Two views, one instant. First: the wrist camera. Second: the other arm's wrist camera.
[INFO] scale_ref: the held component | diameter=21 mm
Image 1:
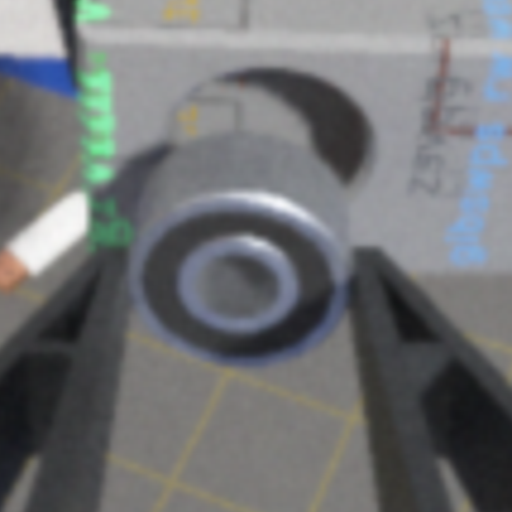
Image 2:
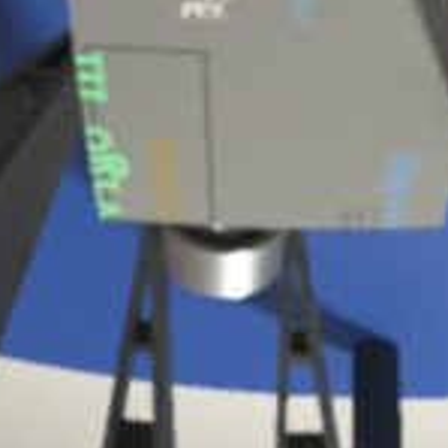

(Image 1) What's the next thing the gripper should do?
Swing the held component's tail end 3° to the right and 8° further from the camera, pivoting on its leading end. Move the held component 2.3 mm to the right and 1.3 mm further from the camera. Then guide it straight in.
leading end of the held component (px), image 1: [244, 220]
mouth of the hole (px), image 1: [266, 154]
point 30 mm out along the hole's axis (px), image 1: [269, 380]
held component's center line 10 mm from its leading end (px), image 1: [237, 285]
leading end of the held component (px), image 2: [224, 213]
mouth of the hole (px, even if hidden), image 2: [237, 163]
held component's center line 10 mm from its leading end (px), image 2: [221, 256]
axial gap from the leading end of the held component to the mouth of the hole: 11.0 mm
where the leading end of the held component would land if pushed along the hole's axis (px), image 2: [222, 167]
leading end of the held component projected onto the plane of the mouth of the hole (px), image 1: [244, 145]

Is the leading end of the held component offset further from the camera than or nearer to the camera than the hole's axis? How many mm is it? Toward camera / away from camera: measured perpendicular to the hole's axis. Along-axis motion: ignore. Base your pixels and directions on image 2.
1.0 mm nearer
